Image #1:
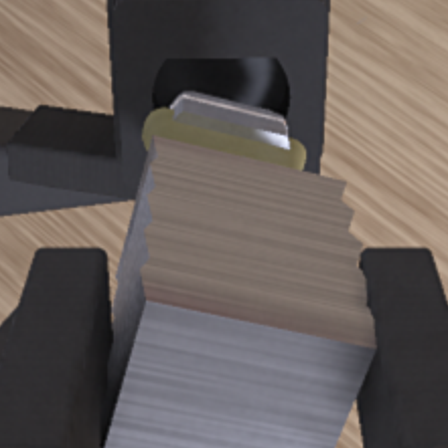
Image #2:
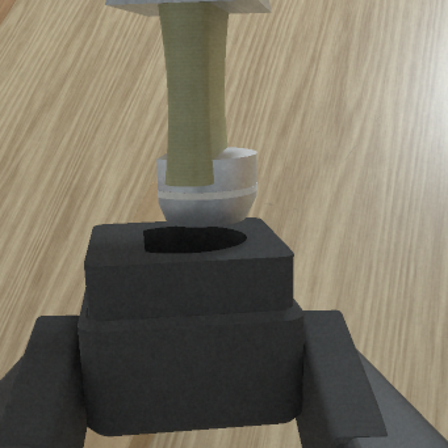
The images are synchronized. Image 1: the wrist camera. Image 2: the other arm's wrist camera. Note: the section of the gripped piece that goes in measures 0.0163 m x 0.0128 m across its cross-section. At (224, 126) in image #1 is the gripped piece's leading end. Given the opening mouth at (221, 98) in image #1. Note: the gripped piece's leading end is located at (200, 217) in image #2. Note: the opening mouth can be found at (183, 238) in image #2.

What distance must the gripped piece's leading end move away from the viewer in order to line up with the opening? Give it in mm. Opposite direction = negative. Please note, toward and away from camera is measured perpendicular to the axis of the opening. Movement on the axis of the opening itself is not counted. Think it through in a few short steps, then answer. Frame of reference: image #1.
Image #1: tip at (224, 126), opening at (221, 98)
Image #2: tip at (200, 217), opening at (183, 238)
Let g be the gap along the axis, d the offset away from image #1's camera, and s the offset to the right in image #1
s ≈ 0.0 mm
In image #1 it looks 3.6 mm out along the axis: 0.39 g + 0.92 d = 3.6
In image #2 it looks 3.0 mm out along the axis: 0.98 g + 0.03 d + 0.21 s = 3.0
Solving: g = 3.0 mm, d = 2.6 mm
So: -2.6
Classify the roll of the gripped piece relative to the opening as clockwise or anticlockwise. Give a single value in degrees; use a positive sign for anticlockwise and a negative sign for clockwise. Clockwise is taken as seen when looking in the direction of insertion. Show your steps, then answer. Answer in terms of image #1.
Across its tip, its midline runs from (176, 114) to (270, 137)
Matched to the opening, that would run from (175, 126) to (272, 125)
So it's rolled about 15° clockwise
So: -15
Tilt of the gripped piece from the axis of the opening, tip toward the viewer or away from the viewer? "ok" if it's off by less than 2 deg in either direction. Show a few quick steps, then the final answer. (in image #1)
If it were straight, the gripped piece would be seen about 24° from end-on
It's seen about 24° from end-on
Its tail end leans 24 - 24 = 0°
So: ok
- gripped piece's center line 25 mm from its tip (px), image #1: (228, 217)
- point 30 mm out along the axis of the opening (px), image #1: (230, 204)
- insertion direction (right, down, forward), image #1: [-0.06, -0.50, 0.86]
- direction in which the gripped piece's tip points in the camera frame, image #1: [-0.04, -0.50, 0.86]
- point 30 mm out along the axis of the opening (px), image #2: (175, 16)
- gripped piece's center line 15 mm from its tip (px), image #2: (198, 110)
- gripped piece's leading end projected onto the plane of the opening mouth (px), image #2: (201, 237)
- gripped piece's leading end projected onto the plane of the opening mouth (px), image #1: (223, 117)
